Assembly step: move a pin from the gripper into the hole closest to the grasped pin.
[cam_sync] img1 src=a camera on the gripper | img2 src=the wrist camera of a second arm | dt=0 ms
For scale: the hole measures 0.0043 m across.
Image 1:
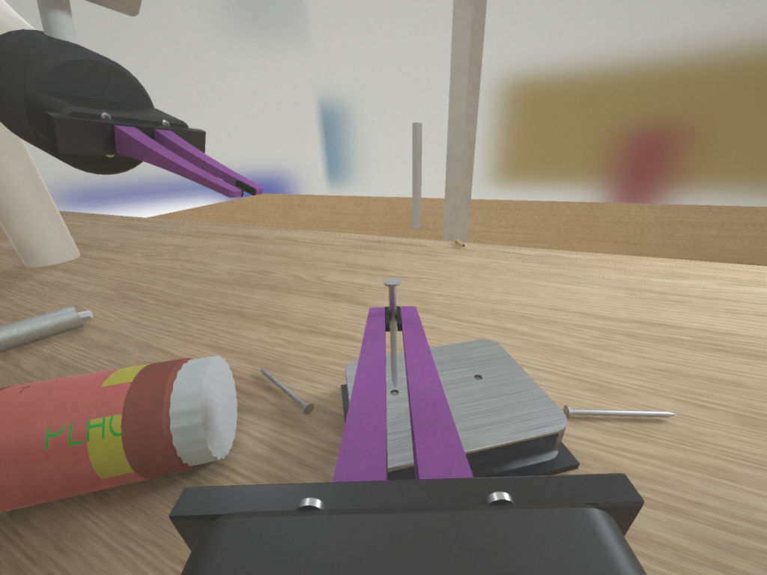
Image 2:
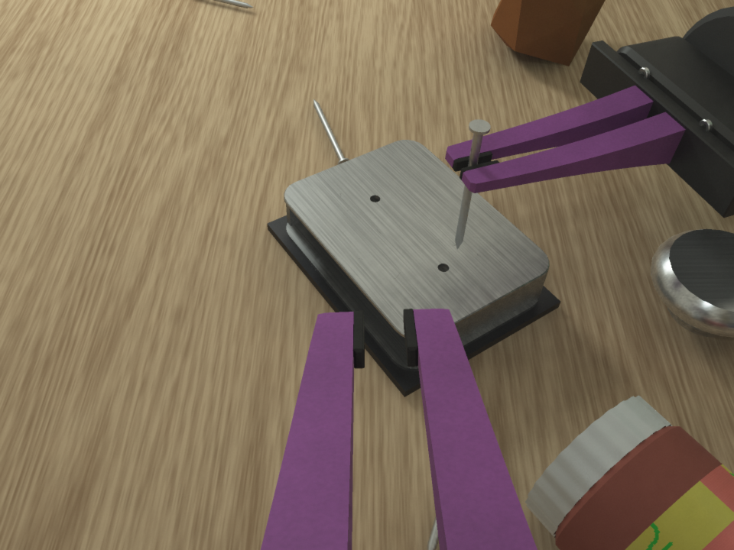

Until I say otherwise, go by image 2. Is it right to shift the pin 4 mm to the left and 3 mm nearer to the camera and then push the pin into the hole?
Yes. It's already straight, so go ahead.
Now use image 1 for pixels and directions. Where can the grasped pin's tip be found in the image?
(394, 387)
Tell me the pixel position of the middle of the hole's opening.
(394, 392)
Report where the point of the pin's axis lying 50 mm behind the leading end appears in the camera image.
(392, 294)
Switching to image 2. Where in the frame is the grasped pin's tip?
(457, 248)
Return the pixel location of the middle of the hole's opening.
(443, 267)
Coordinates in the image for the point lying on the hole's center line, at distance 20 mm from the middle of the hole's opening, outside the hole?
(449, 230)
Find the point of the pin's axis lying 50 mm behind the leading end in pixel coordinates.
(477, 141)
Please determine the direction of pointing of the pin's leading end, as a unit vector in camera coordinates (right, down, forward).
[-0.03, 0.66, 0.75]
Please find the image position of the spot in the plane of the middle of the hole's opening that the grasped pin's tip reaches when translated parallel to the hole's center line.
(454, 263)
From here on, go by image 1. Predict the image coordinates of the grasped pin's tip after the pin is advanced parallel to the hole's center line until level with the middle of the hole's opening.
(395, 399)
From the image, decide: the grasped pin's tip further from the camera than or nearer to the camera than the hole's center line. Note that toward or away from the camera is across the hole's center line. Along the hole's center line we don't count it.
nearer
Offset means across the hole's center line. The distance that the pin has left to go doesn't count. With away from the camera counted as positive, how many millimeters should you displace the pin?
5 mm
